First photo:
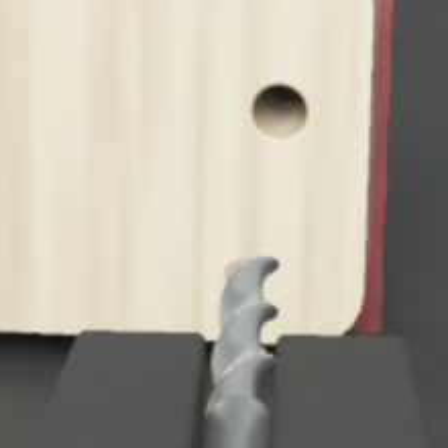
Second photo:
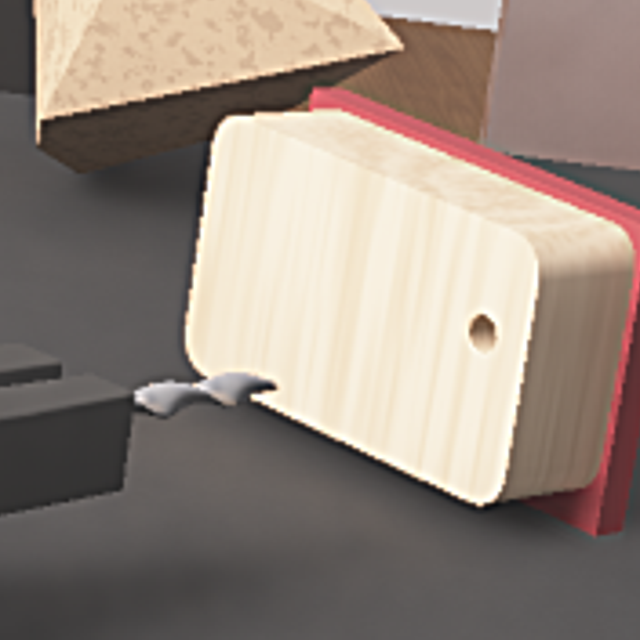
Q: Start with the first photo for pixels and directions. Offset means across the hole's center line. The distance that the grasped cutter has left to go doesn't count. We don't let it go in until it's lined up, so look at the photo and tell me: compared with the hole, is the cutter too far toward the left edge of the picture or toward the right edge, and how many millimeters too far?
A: Toward the right edge, 0.7 mm
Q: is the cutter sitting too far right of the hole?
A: yes
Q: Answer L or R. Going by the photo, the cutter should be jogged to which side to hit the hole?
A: L
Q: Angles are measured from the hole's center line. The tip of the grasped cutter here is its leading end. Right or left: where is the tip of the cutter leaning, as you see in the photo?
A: left
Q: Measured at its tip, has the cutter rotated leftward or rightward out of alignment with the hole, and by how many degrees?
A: Leftward, 4°
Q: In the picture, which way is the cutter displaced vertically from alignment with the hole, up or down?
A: Down
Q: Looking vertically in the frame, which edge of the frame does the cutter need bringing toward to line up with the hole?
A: The top edge
